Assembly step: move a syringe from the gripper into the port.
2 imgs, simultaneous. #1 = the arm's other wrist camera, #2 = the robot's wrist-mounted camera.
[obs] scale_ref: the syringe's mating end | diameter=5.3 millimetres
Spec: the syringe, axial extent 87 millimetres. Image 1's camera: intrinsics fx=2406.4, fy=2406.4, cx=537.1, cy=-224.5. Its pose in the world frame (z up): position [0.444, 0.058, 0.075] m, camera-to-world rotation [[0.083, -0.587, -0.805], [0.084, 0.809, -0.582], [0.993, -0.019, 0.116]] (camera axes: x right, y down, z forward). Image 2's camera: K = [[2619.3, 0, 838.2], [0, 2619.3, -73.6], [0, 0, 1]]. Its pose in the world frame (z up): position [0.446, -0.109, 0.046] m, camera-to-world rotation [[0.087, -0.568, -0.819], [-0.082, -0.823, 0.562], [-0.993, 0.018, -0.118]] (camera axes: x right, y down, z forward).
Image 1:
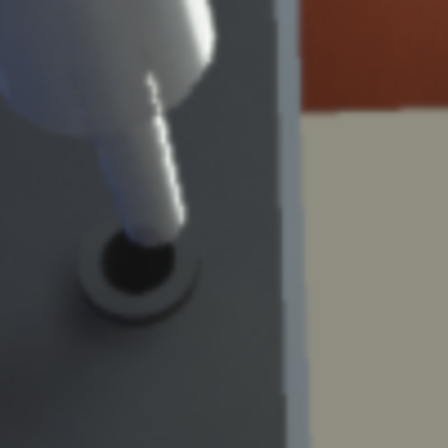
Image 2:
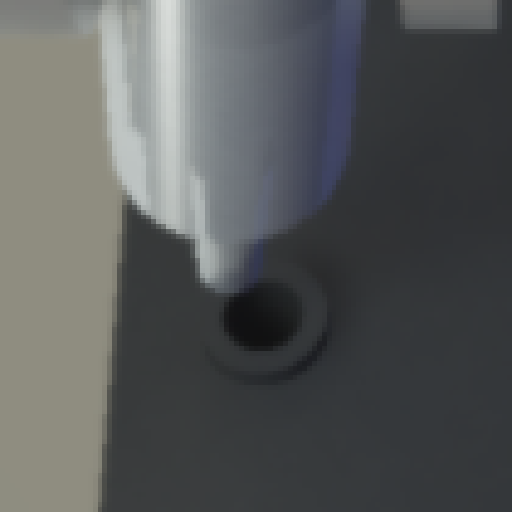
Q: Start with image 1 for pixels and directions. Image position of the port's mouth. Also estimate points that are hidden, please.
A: [137, 259]
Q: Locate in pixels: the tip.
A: [154, 221]
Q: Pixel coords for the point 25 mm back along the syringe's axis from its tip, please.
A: [96, 22]
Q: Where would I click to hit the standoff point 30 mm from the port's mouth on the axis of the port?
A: [114, 67]
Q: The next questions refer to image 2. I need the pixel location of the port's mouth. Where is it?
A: [263, 315]
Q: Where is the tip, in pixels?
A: [230, 264]
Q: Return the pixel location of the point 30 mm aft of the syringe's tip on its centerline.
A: [232, 82]
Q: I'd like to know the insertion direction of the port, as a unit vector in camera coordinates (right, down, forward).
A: [-0.09, 0.57, 0.82]
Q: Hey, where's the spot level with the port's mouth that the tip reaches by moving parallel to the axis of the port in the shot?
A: [241, 311]
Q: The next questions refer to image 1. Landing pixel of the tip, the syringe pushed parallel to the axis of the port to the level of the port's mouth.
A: [158, 263]
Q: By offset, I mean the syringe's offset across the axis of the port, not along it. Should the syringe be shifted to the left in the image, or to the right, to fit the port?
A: It should be shifted to the left.
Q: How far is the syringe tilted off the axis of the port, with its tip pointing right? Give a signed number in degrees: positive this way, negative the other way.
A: +5
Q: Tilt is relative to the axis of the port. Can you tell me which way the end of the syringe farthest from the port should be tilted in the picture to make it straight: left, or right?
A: Right
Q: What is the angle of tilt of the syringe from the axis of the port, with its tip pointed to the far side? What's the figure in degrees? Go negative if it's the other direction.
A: -7
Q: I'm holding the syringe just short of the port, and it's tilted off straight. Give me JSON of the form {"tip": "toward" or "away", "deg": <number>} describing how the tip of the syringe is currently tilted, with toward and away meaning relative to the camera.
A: {"tip": "toward", "deg": 7}
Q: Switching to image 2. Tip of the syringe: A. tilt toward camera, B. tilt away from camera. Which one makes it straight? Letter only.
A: A
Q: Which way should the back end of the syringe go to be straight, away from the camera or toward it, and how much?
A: Away from the camera, 7 degrees.
